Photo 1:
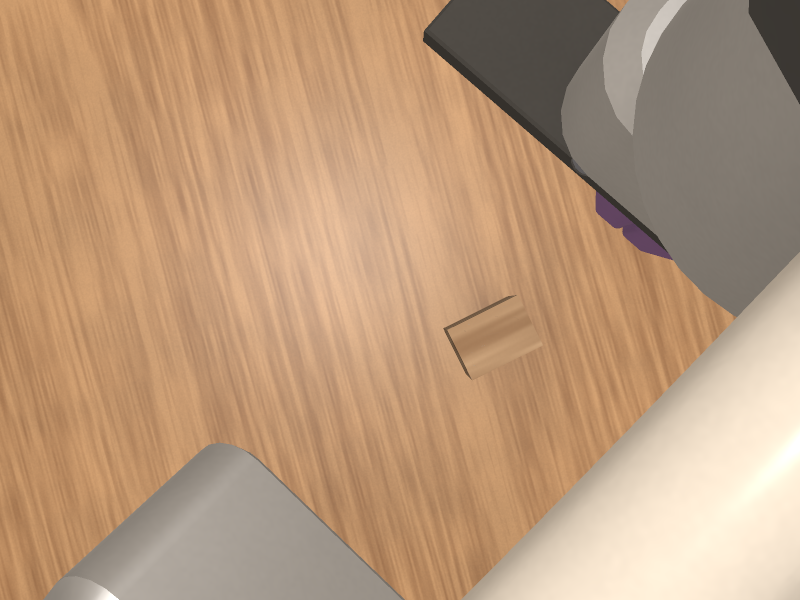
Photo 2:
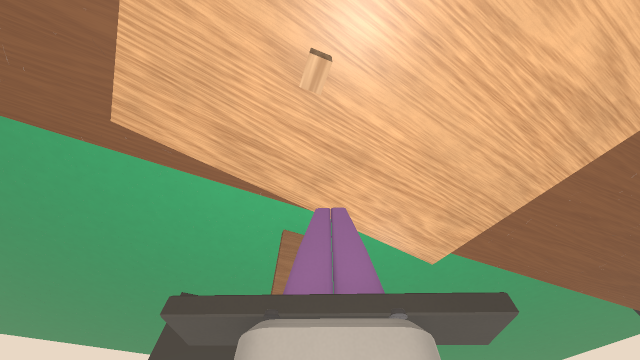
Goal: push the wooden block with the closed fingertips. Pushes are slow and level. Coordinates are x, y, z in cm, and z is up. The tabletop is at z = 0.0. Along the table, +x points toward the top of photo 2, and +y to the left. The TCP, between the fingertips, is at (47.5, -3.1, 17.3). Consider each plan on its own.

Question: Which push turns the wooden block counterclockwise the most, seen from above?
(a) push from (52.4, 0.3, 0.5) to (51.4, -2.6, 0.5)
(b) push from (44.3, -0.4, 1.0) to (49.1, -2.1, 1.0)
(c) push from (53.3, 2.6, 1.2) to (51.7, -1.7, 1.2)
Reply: (b)

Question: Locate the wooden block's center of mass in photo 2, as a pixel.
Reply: (315, 70)

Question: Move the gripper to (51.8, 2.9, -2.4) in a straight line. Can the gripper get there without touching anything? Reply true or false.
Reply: false

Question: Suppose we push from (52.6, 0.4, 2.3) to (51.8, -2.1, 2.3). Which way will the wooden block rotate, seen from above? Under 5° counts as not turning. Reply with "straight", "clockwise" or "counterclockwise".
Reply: clockwise

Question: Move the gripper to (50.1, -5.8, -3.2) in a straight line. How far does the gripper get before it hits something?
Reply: About 17.7 cm

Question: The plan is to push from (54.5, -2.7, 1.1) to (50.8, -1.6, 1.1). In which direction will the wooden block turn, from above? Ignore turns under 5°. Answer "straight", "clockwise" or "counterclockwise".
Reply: counterclockwise

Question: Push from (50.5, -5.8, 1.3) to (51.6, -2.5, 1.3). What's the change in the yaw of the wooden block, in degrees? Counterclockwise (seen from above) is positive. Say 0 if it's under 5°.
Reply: 54

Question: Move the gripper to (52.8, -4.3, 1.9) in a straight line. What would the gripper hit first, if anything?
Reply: Nothing

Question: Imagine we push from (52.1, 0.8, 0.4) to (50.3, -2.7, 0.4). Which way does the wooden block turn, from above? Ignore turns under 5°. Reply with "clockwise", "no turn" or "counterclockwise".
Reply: clockwise
